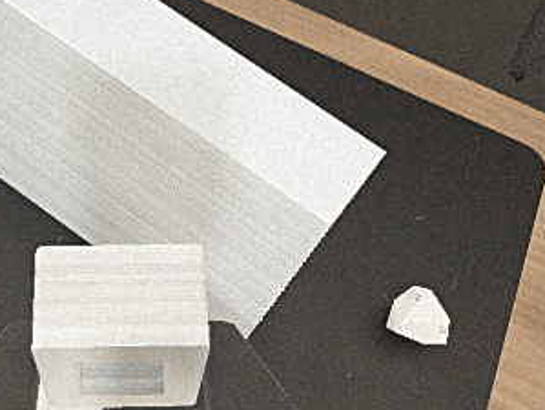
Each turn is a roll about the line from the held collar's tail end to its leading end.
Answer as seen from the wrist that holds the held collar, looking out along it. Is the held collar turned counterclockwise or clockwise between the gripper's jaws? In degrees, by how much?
Counterclockwise, 1°
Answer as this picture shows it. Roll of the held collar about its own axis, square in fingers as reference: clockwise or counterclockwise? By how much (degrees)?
Counterclockwise, 1°
